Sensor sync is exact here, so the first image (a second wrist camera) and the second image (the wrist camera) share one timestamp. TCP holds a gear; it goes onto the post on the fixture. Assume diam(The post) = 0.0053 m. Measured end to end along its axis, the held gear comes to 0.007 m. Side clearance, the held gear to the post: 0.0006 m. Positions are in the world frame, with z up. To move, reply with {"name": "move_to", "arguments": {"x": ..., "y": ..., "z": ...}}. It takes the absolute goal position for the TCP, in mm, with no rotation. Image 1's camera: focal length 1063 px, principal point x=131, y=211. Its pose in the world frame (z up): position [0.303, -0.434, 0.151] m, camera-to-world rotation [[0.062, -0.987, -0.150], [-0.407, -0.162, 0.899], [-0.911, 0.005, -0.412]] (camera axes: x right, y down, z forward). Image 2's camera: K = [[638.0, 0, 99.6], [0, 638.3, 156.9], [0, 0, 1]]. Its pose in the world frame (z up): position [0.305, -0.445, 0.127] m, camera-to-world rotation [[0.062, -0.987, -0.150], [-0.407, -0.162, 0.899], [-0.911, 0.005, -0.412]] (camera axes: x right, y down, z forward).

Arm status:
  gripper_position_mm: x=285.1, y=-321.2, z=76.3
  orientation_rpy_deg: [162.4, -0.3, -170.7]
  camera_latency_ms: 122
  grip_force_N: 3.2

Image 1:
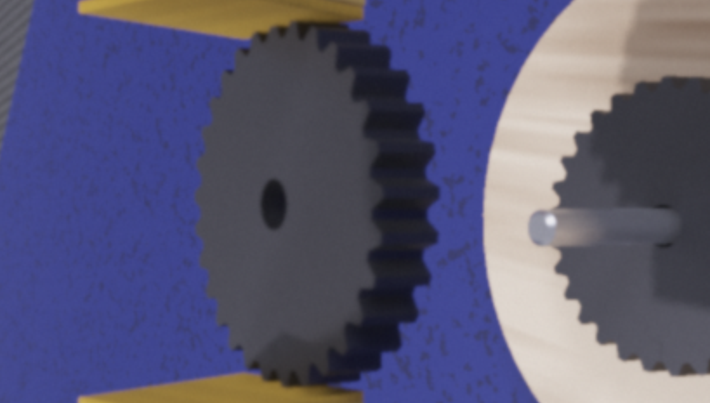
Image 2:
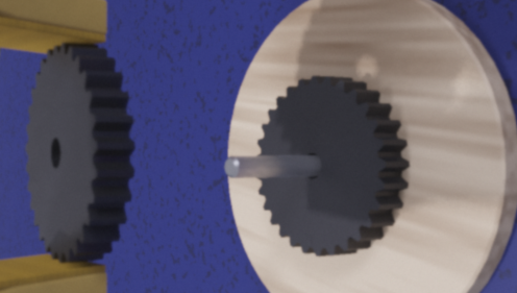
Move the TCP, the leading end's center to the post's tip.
{"name": "move_to", "arguments": {"x": 281.7, "y": -321.6, "z": 40.4}}
